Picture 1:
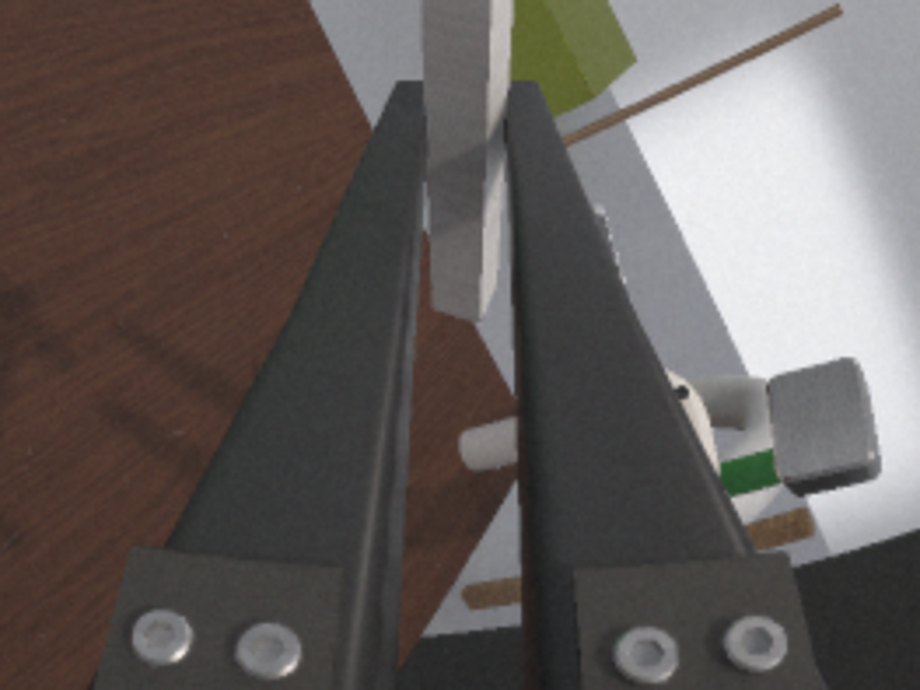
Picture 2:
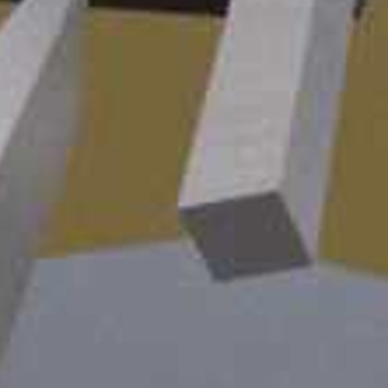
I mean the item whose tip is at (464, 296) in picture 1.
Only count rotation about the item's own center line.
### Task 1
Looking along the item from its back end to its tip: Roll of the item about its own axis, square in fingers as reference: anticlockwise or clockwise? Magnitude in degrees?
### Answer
20° clockwise
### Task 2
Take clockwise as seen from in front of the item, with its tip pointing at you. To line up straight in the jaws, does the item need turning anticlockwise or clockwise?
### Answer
Clockwise
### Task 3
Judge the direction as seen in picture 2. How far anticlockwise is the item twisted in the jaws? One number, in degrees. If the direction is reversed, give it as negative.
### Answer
20
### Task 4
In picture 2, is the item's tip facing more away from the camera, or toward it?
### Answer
Toward
